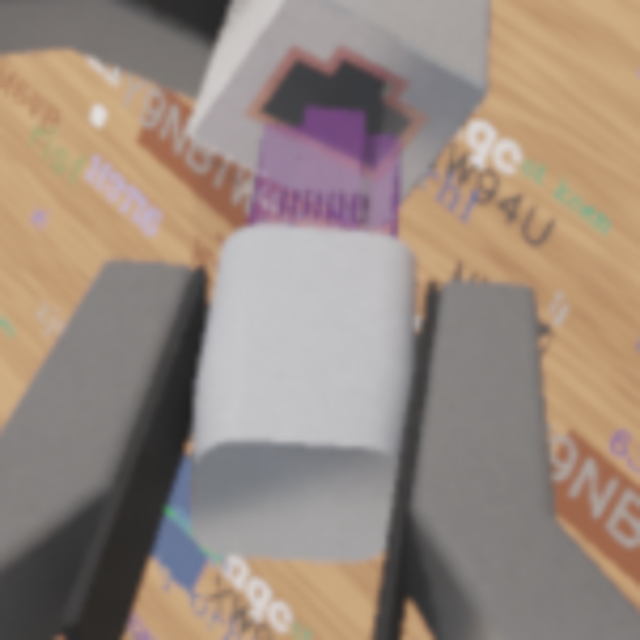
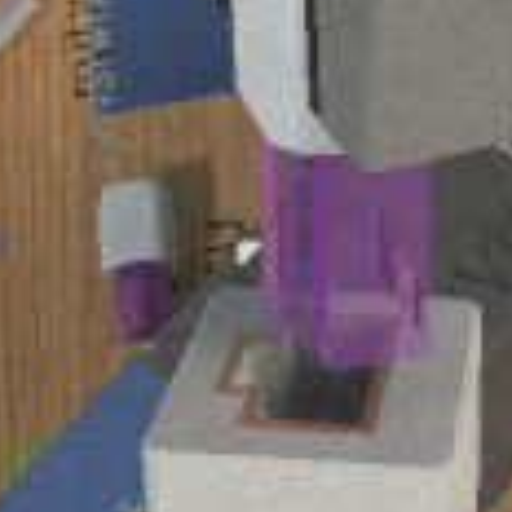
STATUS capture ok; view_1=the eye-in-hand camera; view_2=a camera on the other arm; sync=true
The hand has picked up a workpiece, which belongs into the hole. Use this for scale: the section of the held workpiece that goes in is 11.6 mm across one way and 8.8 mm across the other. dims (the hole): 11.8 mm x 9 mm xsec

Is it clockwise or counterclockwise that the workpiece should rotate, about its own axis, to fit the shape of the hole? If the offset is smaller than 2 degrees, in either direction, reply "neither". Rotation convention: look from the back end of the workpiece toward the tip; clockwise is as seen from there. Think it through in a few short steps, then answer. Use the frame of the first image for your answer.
Across its tip, its midline runs from [261, 152] to [396, 164]
Matched to the hole, that would run from [269, 130] to [387, 185]
So it's rolled about 24° counterclockwise
Answer: clockwise
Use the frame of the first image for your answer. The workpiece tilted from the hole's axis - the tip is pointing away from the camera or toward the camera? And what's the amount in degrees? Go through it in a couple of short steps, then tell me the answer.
If it were straight, the workpiece would be seen about 39° from end-on
It's seen about 40° from end-on
Its back end leans 40 - 39 = 1° away from the camera, so its tip points toward the camera
Answer: toward, 1 degree
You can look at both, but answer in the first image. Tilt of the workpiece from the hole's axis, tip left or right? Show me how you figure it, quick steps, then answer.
Tip at [329, 158]
30 mm back along its center line: [301, 452]
If it were straight, that would be at [273, 442]
The difference has a component of 28.7 px right
At about 15.02 px/mm, that's 28.7 / 15.02 = 1.9 mm
Its back end leans asin(1.9 / 30) = 4° that way, so its tip points left
Answer: left
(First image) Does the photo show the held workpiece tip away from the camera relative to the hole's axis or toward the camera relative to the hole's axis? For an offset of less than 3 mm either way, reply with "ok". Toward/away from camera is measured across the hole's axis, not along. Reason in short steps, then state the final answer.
The first image: tip at [329, 158], hole at [336, 115]
The second image: tip at [355, 322], hole at [323, 368]
Let g be the gap along the axis, d the offset away from the first image's camera, and s the offset to the right in the first image
s ≈ 0.1 mm
In the first image it looks 3.7 mm out along the axis: 0.61 g + 0.8 d = 3.7
In the second image it looks 2.9 mm out along the axis: 0.83 g + 0.1 d + 0.55 s = 2.9
Solving: g = 3.2 mm, d = 2.2 mm
Answer: ok
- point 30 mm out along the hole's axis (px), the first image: [284, 381]
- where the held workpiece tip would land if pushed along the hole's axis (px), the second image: [356, 362]
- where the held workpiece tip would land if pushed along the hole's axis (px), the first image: [334, 135]
